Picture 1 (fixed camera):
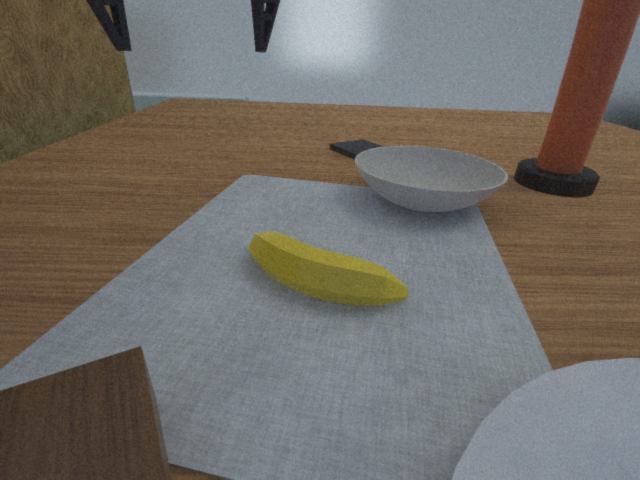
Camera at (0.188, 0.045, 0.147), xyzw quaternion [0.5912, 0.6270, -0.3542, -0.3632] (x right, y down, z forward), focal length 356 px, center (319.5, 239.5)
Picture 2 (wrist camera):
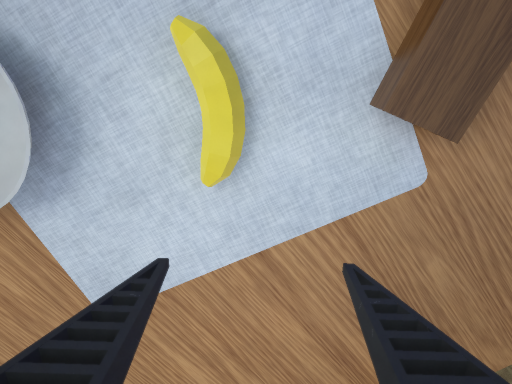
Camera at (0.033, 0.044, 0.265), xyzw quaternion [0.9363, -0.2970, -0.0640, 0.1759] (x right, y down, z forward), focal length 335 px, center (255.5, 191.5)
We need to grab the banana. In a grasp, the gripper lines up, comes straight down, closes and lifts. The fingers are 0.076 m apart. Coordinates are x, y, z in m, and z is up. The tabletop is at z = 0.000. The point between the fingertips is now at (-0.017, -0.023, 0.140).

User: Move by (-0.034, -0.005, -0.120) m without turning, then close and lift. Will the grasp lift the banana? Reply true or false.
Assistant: false

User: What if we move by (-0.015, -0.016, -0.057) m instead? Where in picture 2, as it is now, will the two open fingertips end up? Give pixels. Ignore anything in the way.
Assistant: (190, 240) and (313, 244)

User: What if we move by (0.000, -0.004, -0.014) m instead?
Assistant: (181, 250) and (339, 255)

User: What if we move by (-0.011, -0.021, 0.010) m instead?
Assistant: (175, 321) and (350, 327)

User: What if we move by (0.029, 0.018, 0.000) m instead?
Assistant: (193, 195) and (382, 200)
